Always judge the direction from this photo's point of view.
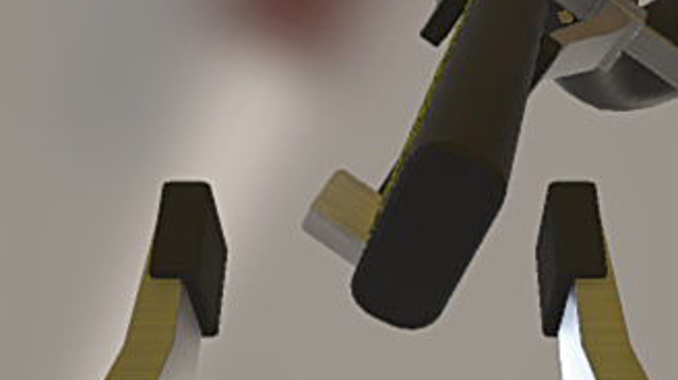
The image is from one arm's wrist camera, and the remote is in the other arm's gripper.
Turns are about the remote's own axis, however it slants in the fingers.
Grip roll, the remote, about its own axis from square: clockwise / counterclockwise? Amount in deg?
Counterclockwise, 8°
